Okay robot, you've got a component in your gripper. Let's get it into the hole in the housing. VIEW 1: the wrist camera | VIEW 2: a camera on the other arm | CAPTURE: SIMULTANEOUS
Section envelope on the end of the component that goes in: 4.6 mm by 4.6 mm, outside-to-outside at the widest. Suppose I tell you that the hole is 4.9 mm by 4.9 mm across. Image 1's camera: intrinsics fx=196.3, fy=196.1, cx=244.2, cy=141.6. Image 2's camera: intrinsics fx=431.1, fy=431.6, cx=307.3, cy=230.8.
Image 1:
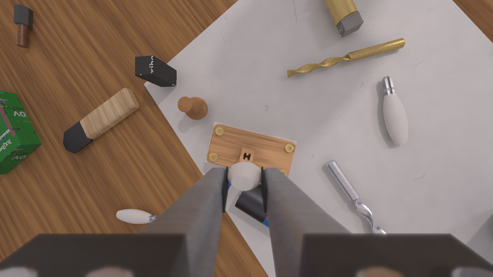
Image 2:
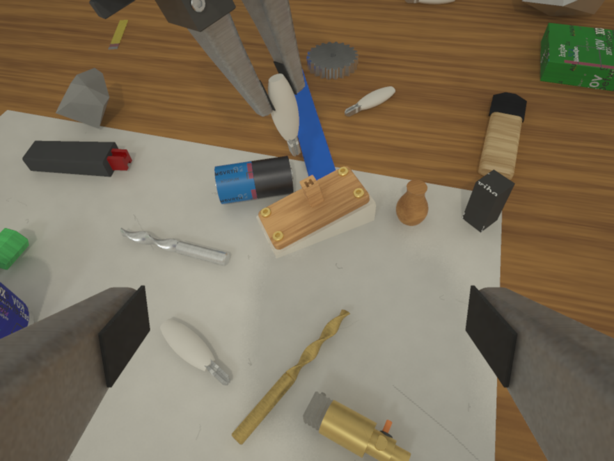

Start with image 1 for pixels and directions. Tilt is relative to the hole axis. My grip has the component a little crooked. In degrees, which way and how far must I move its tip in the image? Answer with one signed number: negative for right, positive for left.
3°
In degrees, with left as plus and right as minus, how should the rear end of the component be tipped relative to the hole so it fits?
-3°
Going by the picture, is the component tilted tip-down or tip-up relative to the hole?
tip-down
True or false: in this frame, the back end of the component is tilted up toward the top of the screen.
True
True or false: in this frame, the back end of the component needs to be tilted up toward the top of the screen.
False
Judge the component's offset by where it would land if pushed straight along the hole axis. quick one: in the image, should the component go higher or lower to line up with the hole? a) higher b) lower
a
